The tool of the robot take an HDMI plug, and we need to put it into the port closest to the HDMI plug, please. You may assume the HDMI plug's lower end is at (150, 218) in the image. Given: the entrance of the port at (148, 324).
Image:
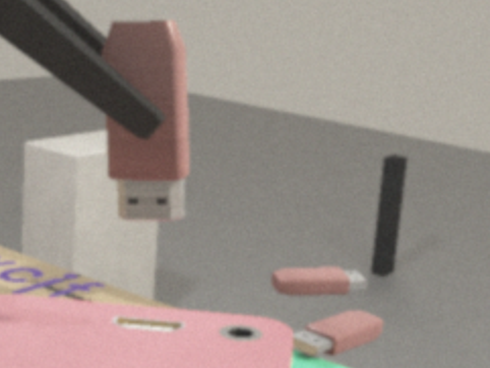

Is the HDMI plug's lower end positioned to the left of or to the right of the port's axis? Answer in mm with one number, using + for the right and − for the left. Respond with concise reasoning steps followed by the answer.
Tip at (150, 218), port at (148, 324)
Gap along the axis ≈ 24.4 mm
Pushed straight in, it lands at (144, 324)
Its miss has a component of 3.4 px to the left
Scale that way ≈ 4.54 px/mm
Offset = 3.4 / 4.54 = 0.7 mm
Answer: -0.7

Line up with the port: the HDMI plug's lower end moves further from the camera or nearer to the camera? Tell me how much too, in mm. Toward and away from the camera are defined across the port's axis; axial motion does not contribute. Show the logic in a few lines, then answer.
Tip at (150, 218), port at (148, 324)
Gap along the axis ≈ 24.4 mm
Pushed straight in, it lands at (144, 324)
Its miss has a component of 0.3 px further from the camera
Scale that way ≈ 1.71 px/mm
Offset = 0.3 / 1.71 = 0.2 mm
Answer: nearer, 0.2 mm

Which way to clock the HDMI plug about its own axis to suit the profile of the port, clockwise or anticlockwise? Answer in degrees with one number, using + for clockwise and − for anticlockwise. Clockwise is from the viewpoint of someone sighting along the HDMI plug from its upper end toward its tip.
-4

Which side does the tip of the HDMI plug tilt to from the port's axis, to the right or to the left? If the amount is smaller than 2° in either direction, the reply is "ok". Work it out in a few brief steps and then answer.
Tip at (150, 218)
30 mm back along its center line: (145, 79)
If it were straight, that would be at (158, 80)
The difference has a component of 12.9 px to the left
At about 4.81 px/mm, that's 12.9 / 4.81 = 2.7 mm
Its upper end leans asin(2.7 / 30) = 5° that way, so its tip points to the right
Answer: right

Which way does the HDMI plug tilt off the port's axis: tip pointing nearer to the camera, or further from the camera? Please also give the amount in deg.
nearer, 5°
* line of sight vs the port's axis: 68°
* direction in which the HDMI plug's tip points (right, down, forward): [0.01, 0.99, 0.17]
